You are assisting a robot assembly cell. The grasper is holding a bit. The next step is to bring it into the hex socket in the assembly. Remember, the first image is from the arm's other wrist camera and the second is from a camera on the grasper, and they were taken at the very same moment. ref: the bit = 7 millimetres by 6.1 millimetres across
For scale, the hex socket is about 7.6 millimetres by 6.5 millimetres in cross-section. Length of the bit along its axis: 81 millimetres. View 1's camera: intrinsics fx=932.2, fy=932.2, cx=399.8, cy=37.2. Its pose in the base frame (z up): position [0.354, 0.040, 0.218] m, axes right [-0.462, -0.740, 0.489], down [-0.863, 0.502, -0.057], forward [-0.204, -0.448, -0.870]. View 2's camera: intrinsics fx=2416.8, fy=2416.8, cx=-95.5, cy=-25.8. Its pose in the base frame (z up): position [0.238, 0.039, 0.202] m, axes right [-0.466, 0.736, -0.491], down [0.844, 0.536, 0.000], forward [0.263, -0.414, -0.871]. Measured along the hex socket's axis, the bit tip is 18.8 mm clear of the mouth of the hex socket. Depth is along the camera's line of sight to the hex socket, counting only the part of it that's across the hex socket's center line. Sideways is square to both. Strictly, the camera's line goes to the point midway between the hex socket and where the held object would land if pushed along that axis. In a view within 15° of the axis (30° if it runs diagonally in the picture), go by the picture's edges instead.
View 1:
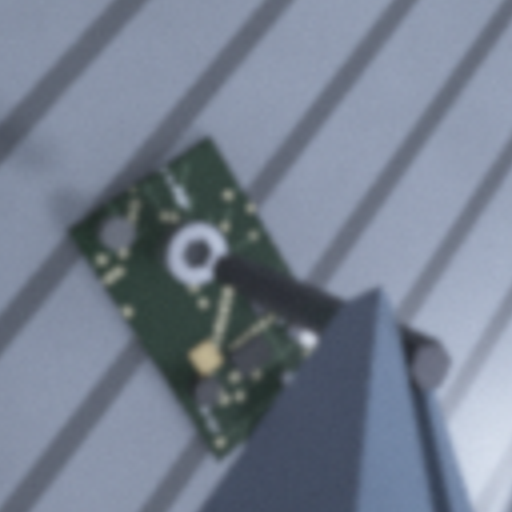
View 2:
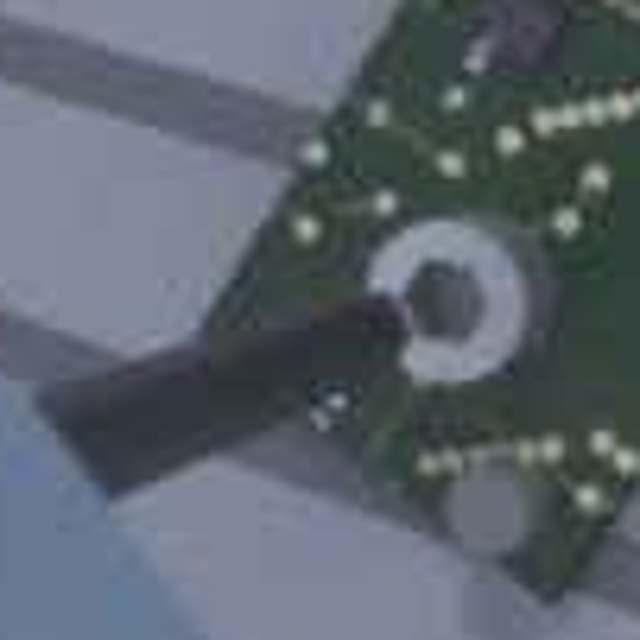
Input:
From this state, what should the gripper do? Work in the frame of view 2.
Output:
It's lined up and straight, so push it straight in.
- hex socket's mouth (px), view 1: (197, 253)
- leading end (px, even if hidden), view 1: (225, 267)
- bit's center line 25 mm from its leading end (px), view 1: (270, 289)
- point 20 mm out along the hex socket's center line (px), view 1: (227, 268)
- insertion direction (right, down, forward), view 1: [-0.49, 0.06, 0.87]
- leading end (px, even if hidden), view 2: (369, 330)
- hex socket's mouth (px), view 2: (444, 301)
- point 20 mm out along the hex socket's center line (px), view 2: (363, 334)
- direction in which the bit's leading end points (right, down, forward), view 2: [0.49, 0.00, 0.87]
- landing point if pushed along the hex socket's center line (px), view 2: (445, 300)
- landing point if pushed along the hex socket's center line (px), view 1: (198, 254)
